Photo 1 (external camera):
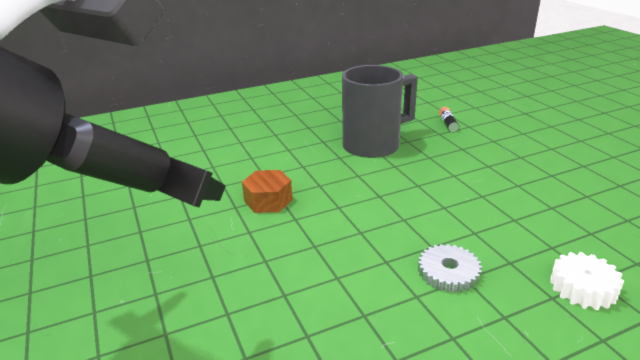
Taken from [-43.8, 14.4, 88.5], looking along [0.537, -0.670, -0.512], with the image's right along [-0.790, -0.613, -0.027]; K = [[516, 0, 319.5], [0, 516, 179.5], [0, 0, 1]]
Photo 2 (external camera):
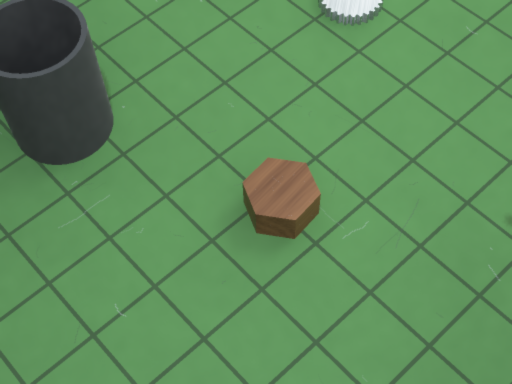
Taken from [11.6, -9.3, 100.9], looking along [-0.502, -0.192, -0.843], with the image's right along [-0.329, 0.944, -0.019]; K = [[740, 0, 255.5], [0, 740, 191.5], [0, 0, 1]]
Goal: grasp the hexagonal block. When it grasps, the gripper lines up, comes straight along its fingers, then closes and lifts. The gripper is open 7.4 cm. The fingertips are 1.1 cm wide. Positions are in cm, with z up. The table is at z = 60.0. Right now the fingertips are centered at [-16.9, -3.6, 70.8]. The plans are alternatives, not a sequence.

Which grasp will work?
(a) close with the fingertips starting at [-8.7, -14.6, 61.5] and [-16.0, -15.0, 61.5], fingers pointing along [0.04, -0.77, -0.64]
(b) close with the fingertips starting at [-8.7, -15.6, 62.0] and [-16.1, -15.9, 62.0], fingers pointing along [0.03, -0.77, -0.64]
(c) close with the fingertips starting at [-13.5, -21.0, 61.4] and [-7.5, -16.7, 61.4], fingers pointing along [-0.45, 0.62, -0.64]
(b)

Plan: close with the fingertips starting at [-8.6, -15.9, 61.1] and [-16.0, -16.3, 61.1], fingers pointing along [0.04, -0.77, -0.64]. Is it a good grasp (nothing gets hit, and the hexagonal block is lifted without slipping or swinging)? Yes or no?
Yes

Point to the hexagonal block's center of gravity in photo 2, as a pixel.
[281, 198]

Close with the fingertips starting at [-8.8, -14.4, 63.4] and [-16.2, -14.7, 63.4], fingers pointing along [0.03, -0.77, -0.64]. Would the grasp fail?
Yes

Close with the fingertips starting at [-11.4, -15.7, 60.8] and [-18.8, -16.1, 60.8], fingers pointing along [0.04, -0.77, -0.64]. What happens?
A finger hits the hexagonal block on the way in.

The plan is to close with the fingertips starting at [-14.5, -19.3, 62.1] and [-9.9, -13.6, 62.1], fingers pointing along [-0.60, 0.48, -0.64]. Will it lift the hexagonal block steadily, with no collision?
Yes.

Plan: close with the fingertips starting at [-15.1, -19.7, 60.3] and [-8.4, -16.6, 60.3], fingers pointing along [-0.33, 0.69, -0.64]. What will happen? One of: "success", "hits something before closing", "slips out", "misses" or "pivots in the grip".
hits something before closing
